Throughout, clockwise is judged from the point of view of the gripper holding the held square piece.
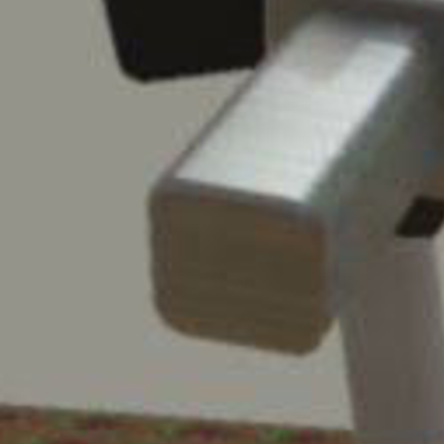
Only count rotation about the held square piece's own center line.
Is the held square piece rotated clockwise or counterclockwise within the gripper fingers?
Counterclockwise
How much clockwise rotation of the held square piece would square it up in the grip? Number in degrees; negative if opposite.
11
